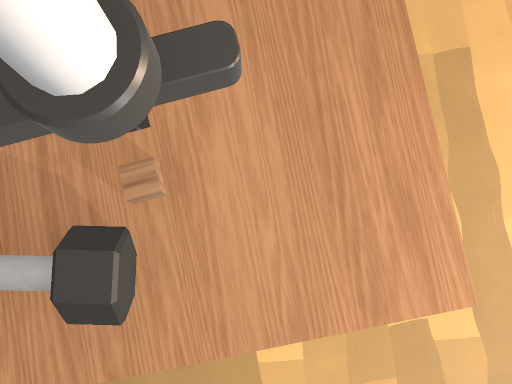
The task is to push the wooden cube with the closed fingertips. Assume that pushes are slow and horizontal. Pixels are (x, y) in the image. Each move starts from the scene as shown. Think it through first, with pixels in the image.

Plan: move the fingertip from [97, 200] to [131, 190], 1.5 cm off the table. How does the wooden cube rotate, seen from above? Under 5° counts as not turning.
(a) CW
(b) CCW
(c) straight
Center of mass: [143, 181]
Looking along the push, its line passes 0.5 cm right of the center of mass.
Pushing on the right turns it counterclockwise.
Answer: b

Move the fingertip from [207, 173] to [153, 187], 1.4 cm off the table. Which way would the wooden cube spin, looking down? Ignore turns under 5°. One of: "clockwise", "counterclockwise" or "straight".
Center of mass: [143, 181]
Looking along the push, its line passes 0.7 cm left of the center of mass.
Pushing on the left turns it clockwise.
Answer: clockwise

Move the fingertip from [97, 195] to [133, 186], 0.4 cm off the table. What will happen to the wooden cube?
Center of mass: [143, 181]
The line of the push goes through the center of mass.
That leaves almost no lever to turn it.
Answer: It slides along with almost no turn.

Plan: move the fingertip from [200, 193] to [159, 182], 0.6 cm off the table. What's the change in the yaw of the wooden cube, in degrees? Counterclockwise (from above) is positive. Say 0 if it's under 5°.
Center of mass: [143, 181]
Looking along the push, its line passes 0.2 cm right of the center of mass.
That leaves almost no lever to turn it.
Answer: 0

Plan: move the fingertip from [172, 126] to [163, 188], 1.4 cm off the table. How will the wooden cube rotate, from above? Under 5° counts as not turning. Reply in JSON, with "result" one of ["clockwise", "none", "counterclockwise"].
Center of mass: [143, 181]
Looking along the push, its line passes 1.6 cm left of the center of mass.
Pushing on the left turns it clockwise.
Answer: {"result": "clockwise"}
